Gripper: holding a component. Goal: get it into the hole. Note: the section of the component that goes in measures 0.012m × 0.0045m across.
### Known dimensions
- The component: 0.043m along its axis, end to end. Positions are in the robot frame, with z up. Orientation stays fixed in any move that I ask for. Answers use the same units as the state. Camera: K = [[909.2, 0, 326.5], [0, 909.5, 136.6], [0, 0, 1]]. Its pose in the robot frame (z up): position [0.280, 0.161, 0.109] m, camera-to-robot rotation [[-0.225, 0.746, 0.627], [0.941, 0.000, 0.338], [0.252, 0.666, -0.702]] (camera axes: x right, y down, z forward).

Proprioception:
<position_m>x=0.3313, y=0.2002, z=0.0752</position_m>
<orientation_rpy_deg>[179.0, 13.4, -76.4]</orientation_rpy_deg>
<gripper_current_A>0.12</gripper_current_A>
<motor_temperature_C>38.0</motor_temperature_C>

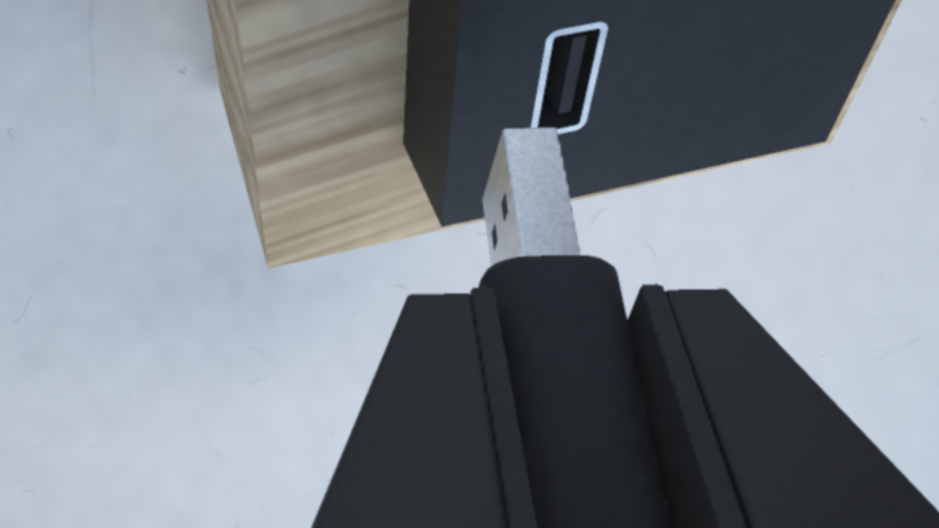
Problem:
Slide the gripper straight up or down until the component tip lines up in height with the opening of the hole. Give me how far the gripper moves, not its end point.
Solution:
x=0.0000, y=0.0000, z=-0.0091
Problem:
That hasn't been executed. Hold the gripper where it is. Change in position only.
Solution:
x=0.0000, y=0.0000, z=0.0000
